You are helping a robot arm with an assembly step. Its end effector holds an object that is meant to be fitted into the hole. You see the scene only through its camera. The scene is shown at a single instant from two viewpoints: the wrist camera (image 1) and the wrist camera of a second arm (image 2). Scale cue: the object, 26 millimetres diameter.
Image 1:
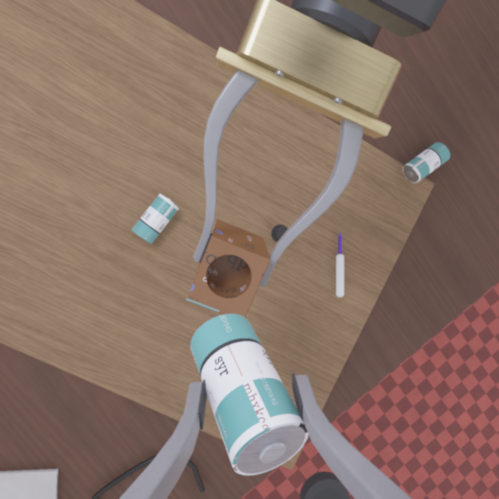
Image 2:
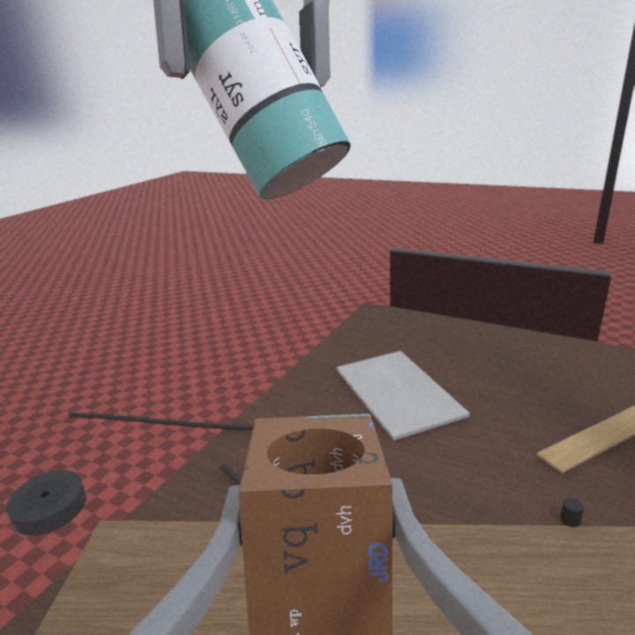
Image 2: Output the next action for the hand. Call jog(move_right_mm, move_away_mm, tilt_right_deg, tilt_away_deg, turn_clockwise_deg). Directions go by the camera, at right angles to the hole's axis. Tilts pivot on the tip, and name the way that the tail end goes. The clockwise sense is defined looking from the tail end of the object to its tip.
jog(-0.2, -4.2, 27, -12, 0)
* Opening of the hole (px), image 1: (228, 276)
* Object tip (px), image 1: (221, 337)
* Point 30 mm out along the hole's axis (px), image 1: (227, 293)
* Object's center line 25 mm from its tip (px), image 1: (243, 386)
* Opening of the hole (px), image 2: (315, 449)
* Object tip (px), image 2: (306, 173)
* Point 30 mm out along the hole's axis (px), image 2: (311, 343)
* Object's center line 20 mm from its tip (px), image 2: (267, 101)
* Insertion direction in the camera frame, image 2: [0.03, 0.97, 0.22]
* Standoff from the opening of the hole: 0.0727 m
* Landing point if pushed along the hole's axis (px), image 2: (316, 442)
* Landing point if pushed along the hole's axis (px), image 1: (225, 282)
